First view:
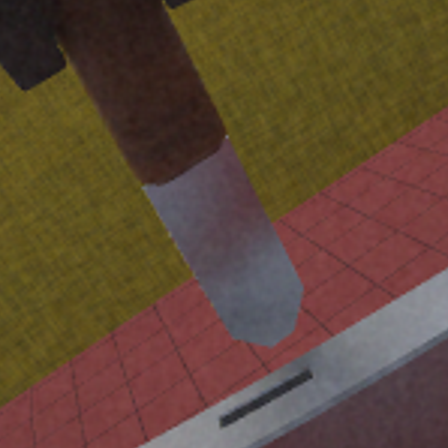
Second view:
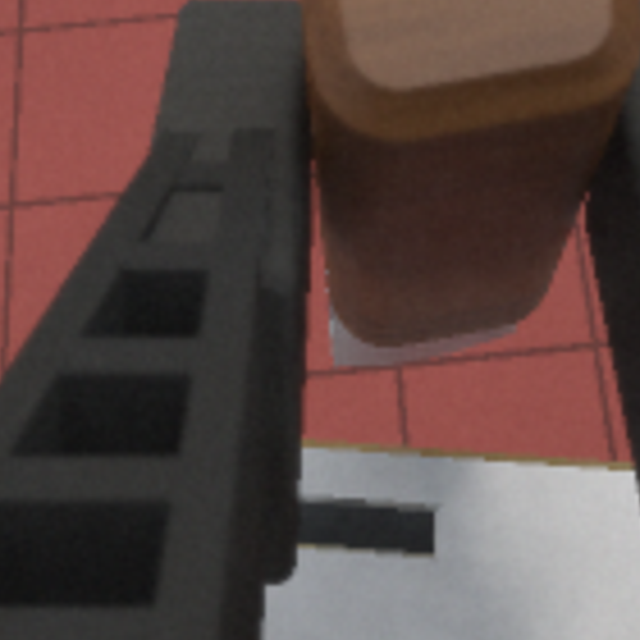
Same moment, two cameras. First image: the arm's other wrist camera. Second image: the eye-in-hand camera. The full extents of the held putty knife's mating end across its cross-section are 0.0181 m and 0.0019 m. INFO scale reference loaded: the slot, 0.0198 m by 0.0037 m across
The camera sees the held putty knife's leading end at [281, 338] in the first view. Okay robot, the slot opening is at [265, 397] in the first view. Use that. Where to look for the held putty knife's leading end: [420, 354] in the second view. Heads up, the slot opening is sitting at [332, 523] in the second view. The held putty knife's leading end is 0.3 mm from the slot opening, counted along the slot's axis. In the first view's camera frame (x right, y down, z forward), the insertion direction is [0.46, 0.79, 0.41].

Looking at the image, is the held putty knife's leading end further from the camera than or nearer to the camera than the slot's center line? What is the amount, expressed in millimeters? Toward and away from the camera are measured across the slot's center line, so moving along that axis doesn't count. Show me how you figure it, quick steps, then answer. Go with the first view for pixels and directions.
The first view: leading end at [281, 338], slot at [265, 397]
The second view: leading end at [420, 354], slot at [332, 523]
Let g be the gap along the axis, d the offset away from the first view's camera, and s the offset to the right in the first view
s ≈ 9.5 mm
In the first view it looks 8.3 mm out along the axis: 0.83 g + 0.55 d - 0.02 s = 8.3
In the second view it looks 11.8 mm out along the axis: 0.21 g + 0.95 d - 0.25 s = 11.8
Solving: g = 0.4 mm, d = 14.8 mm
=> further, 14.8 mm
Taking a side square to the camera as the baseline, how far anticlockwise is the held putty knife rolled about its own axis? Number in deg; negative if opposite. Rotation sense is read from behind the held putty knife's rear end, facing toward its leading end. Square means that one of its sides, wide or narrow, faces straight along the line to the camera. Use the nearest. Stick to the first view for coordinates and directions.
12
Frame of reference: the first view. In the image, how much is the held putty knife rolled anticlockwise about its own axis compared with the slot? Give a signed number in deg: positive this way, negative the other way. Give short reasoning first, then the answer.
Across its leading end, its midline runs from [270, 346] to [293, 330]
Matched to the slot, that would run from [269, 344] to [294, 331]
So it's rolled about 14° anticlockwise
=> 14
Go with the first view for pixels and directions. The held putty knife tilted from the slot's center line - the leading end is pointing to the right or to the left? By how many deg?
left, 2°
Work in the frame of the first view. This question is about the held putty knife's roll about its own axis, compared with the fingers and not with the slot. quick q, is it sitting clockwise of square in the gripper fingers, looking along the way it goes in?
no
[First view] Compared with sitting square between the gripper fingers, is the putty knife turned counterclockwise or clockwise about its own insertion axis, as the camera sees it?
Counterclockwise
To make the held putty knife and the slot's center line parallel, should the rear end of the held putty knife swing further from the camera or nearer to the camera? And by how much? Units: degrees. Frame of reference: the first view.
further, 7°
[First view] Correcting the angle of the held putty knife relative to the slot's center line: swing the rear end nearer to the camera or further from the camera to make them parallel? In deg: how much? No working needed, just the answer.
further, 7°
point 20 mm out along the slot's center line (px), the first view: [212, 320]
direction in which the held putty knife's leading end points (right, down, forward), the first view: [0.39, 0.77, 0.50]
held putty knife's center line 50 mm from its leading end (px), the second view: [436, 239]
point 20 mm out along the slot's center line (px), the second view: [318, 471]
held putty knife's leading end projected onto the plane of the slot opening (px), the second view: [420, 354]
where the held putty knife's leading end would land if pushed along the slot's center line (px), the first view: [282, 339]
